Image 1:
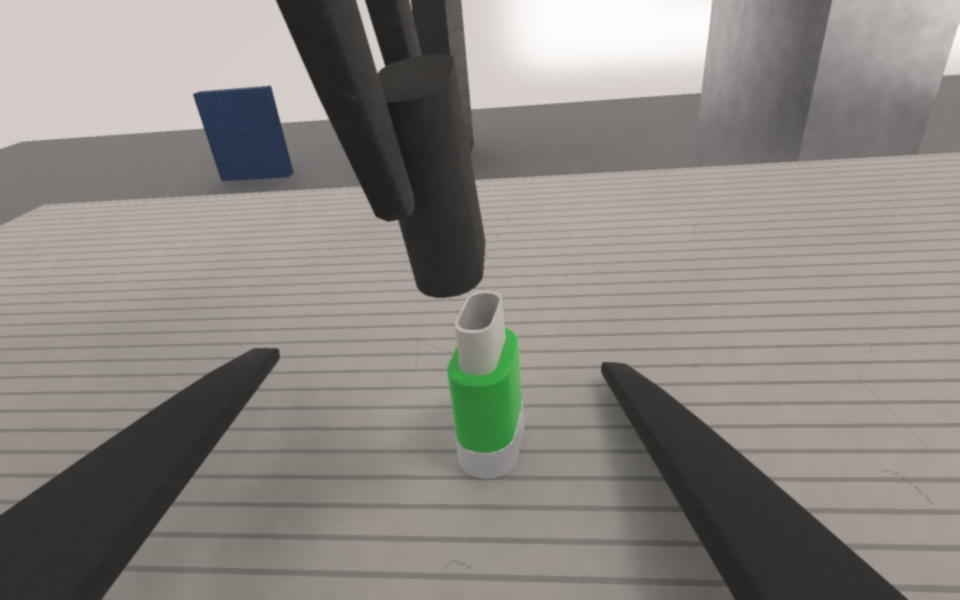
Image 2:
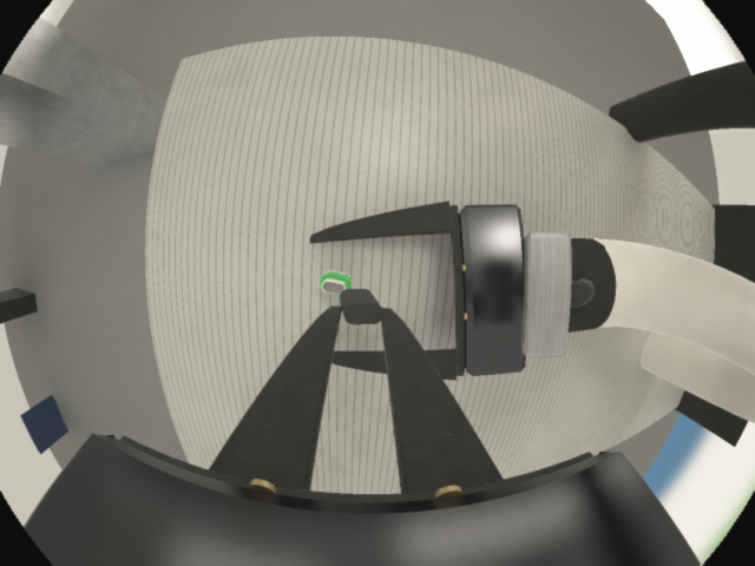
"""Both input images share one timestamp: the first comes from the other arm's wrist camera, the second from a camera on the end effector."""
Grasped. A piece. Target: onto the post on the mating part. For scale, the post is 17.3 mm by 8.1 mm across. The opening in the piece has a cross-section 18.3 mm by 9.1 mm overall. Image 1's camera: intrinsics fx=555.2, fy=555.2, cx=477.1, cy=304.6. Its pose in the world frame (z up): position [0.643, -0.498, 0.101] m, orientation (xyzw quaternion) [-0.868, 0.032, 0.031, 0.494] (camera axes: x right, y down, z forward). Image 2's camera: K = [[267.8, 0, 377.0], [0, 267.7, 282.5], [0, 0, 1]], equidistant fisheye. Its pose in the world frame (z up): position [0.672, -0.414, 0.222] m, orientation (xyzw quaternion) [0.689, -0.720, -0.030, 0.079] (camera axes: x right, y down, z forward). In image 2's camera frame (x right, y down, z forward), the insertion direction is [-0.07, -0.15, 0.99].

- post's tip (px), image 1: (479, 310)
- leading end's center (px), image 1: (452, 262)
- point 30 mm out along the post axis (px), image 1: (466, 175)
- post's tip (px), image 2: (333, 287)
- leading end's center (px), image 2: (356, 297)
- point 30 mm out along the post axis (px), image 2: (328, 296)
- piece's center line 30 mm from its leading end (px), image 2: (363, 313)
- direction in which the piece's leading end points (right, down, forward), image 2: [-0.20, -0.22, 0.96]
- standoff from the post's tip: 19.7 mm
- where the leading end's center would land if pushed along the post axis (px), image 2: (356, 291)
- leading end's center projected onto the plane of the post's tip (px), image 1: (463, 354)

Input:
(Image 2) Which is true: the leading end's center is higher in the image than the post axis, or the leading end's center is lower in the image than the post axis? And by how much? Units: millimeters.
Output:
lower, 2.9 mm

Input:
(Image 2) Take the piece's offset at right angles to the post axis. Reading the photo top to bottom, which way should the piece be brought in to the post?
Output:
Toward the top

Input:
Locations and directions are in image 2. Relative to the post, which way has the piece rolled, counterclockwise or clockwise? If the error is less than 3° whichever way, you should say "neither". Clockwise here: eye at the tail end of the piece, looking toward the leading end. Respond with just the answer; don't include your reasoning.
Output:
counterclockwise

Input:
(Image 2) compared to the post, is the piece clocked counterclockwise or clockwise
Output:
counterclockwise

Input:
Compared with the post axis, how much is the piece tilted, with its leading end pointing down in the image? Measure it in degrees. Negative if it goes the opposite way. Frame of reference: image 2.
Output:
-4

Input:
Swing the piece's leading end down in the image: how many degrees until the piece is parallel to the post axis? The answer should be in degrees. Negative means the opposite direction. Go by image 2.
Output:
+4

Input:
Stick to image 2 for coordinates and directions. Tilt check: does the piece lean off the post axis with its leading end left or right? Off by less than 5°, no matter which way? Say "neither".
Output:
left

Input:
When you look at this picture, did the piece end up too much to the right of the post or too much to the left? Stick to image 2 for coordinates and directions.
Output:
right

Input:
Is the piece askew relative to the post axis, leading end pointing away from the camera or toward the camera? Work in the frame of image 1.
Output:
away

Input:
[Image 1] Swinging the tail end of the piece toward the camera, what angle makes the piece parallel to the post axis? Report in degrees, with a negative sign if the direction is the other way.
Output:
-7
